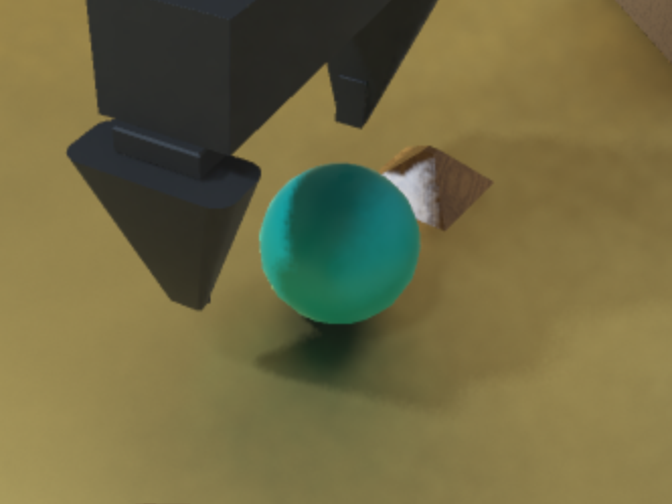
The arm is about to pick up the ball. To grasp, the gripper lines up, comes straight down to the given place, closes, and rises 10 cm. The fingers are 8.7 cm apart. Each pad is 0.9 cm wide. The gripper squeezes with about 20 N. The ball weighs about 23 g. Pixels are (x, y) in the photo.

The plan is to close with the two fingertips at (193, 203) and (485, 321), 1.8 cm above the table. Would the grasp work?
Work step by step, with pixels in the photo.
Way in: clear.
The fingers overlap it by 2.3 cm from their tips.
Width at the pads: 4.1 cm
Once gripped, the pads press on it head-on.
Weight: about 23 g
Center of mass: (339, 244), 0.4 cm horizontally from the middle of where it's gripped
The pads can hold that.
Answer: Yes.
